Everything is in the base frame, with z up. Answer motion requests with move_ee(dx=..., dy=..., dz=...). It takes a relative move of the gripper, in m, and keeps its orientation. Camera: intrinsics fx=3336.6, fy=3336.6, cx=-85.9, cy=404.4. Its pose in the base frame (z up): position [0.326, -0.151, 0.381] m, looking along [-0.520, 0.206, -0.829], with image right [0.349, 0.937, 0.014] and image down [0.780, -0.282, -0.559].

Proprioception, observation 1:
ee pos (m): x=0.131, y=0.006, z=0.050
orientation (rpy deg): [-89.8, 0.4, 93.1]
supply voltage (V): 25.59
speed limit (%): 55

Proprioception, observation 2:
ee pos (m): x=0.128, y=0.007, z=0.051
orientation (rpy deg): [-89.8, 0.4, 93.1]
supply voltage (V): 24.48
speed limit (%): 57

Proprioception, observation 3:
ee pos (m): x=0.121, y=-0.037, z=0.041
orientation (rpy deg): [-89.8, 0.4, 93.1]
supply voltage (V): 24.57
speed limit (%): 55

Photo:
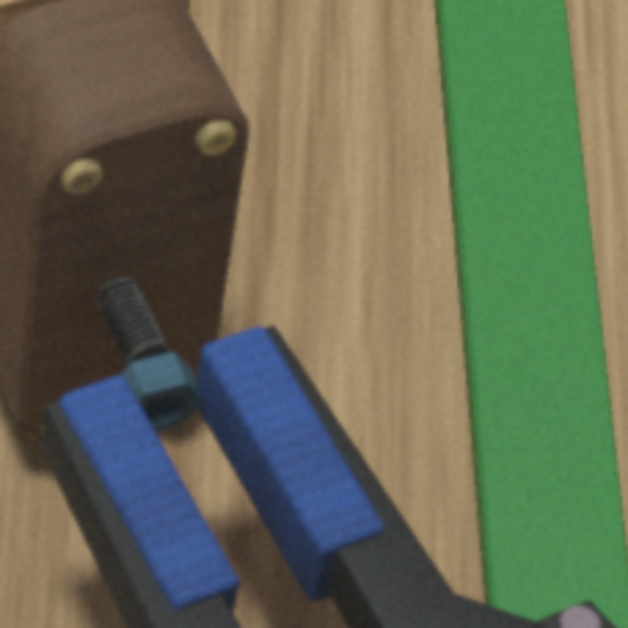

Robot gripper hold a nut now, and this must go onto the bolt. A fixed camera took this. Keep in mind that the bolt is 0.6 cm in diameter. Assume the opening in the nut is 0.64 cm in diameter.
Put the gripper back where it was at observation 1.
move_ee(dx=0.010, dy=0.043, dz=0.009)

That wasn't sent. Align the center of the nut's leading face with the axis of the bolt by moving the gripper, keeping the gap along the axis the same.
move_ee(dx=0.000, dy=0.001, dz=0.000)
